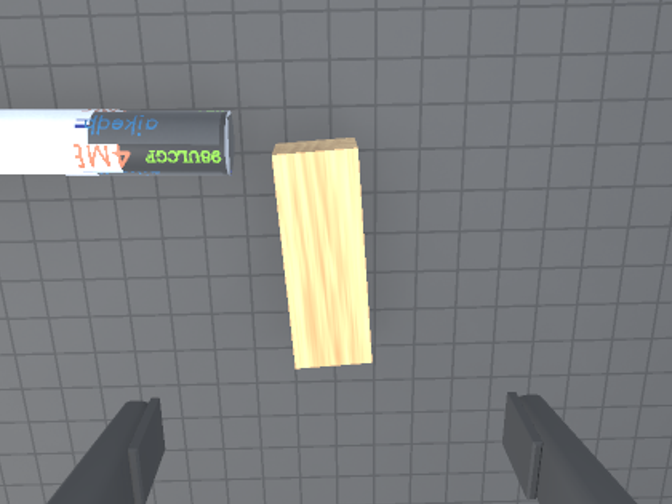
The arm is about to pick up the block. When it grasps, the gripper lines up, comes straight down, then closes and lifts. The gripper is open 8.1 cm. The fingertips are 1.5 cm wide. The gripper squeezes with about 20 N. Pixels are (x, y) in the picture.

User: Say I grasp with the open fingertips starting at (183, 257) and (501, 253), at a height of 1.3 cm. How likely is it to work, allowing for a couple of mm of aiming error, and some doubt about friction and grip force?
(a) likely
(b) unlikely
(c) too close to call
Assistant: c
